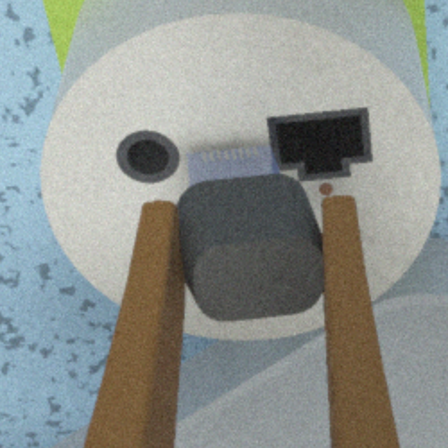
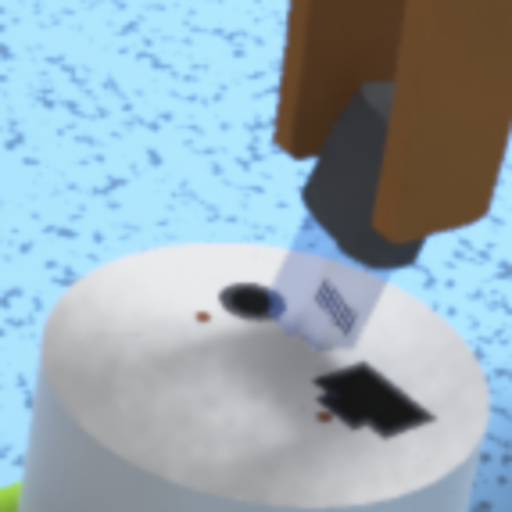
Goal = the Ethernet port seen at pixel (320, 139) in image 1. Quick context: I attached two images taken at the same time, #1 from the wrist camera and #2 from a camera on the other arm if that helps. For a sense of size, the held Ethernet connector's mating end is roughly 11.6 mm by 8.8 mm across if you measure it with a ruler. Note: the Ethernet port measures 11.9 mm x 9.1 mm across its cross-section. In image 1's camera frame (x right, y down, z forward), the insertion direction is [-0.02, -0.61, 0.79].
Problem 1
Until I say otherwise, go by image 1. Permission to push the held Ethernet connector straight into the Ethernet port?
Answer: No. Swing the held Ethernet connector's back end 8° left and 11° away from the camera, pivoting on its tip. Twist it 5° counterclockwise, as seen from its back end. Shift the held Ethernet connector 13 mm right and 2 mm towards the camera. Then guide it straight in.
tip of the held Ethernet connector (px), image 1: (230, 170)
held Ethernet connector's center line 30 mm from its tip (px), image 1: (256, 269)
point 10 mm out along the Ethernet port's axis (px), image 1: (322, 180)
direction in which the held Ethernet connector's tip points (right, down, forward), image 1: [-0.16, -0.43, 0.89]
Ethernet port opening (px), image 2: (374, 399)
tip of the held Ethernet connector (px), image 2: (309, 322)
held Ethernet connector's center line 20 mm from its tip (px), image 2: (372, 198)
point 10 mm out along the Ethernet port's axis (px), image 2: (387, 334)
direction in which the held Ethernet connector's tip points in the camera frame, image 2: [-0.39, 0.81, 0.43]
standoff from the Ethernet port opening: 4 mm
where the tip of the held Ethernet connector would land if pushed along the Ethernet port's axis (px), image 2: (304, 349)
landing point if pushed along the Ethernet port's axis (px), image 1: (230, 153)
